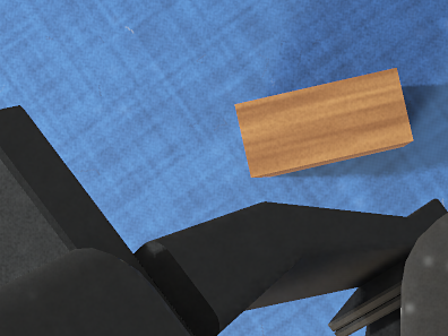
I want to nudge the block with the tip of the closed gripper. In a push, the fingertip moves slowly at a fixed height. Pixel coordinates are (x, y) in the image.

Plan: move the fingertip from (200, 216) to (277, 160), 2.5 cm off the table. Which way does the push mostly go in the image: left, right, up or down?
right

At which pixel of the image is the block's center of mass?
(327, 127)

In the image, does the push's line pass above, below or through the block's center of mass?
Through it

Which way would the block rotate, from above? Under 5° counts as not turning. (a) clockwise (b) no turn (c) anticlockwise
b
